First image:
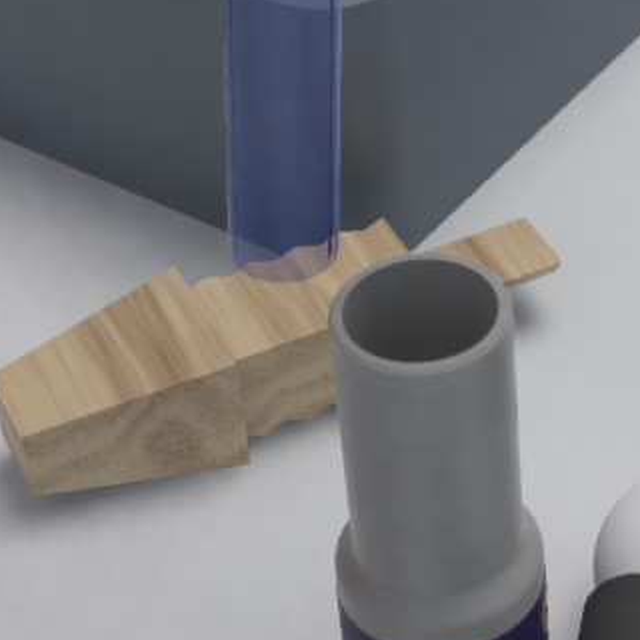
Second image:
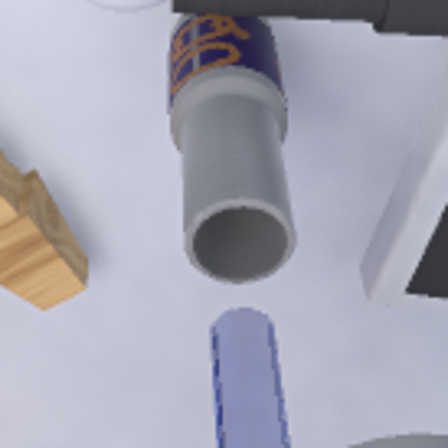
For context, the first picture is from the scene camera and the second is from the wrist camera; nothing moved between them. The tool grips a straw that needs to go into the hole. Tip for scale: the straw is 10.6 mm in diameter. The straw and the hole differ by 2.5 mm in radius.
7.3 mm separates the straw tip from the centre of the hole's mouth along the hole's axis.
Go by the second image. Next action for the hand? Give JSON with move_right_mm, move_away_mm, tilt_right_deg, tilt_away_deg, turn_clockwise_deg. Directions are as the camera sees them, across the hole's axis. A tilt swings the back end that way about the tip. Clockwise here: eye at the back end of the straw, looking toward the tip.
{"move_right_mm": 1.1, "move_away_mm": -12.9, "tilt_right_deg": 0, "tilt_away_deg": 5, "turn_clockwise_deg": 0}
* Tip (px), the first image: (283, 247)
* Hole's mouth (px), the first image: (420, 309)
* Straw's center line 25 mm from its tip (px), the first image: (282, 37)
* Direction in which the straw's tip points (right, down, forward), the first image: [-0.09, 0.80, 0.60]
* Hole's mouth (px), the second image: (240, 244)
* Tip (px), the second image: (242, 332)
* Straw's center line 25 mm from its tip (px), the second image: (252, 440)
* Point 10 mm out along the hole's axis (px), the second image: (244, 285)
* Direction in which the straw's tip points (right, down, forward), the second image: [-0.12, -0.45, 0.88]
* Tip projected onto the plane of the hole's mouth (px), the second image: (239, 302)
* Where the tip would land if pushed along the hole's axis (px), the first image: (290, 304)
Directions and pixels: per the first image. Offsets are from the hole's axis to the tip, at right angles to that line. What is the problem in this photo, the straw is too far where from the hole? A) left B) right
A
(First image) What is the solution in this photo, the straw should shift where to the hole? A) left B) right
B
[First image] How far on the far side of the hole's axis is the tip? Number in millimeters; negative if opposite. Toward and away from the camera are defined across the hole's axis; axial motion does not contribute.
+2.9
